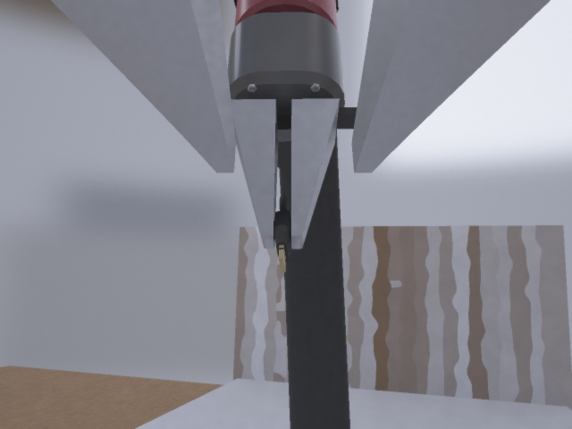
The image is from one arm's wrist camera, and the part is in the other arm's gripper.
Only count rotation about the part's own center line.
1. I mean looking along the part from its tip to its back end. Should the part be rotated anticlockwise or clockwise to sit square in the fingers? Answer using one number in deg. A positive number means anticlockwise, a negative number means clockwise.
-7
